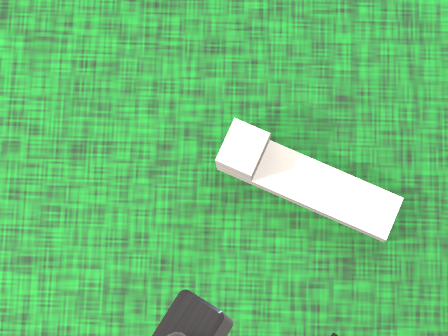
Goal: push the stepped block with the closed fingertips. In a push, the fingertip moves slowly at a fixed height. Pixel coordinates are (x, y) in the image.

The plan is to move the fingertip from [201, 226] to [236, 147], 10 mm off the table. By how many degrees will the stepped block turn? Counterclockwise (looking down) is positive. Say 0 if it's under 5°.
-17
